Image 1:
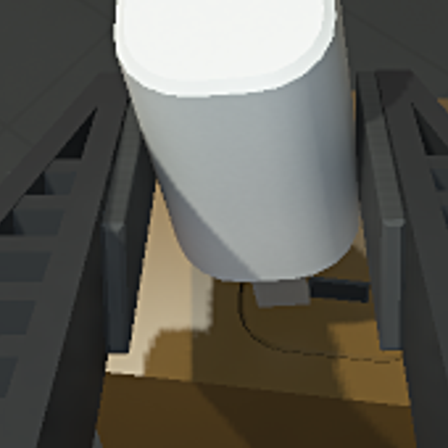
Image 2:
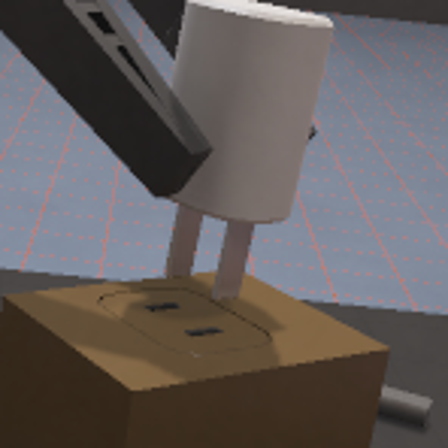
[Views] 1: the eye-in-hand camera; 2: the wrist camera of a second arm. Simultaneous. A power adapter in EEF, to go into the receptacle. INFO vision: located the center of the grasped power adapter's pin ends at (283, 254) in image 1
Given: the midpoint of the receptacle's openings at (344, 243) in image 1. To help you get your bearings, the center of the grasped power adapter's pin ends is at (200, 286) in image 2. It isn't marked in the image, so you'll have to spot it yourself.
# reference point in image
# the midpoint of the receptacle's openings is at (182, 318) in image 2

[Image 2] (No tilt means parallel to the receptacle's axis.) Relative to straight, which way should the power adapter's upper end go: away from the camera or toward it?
Its upper end should go toward the camera.

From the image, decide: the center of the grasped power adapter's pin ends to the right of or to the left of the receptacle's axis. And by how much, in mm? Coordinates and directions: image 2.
2.4 mm right

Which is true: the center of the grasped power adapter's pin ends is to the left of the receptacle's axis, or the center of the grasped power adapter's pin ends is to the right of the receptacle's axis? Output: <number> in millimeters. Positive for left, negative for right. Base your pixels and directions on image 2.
-2.4

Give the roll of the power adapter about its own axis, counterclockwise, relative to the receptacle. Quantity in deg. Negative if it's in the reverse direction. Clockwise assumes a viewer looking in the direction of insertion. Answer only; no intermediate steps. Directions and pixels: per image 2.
8

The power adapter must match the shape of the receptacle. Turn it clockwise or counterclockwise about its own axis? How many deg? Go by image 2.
8° clockwise

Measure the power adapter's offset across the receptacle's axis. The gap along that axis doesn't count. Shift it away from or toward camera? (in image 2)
Toward

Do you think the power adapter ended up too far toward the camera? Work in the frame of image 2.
No

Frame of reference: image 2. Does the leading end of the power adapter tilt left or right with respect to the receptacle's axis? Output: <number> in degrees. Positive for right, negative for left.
-3

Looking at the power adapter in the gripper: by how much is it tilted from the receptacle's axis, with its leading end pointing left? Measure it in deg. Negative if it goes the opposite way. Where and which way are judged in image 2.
3
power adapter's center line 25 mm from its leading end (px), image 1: (259, 144)
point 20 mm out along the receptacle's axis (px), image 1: (343, 161)
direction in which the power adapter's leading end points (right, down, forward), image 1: [0.11, 0.64, 0.76]
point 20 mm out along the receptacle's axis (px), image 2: (197, 219)
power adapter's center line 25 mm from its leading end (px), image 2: (226, 163)
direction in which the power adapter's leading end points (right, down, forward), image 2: [-0.15, 0.95, 0.27]
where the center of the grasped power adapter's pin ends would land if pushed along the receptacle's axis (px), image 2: (197, 306)
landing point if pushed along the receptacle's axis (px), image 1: (284, 270)

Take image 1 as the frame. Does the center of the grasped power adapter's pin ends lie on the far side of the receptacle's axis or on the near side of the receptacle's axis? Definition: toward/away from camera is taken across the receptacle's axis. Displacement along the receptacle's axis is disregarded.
near side

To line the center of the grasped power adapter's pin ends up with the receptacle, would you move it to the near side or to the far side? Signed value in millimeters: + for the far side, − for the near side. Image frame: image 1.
3.3
